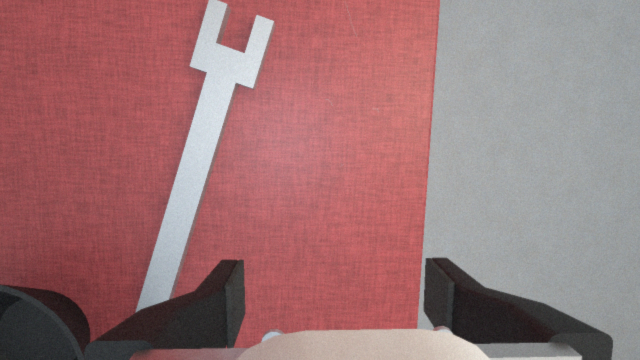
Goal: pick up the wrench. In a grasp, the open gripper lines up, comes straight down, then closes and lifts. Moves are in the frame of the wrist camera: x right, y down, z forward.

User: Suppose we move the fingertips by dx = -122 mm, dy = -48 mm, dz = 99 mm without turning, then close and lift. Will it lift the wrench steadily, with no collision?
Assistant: No.
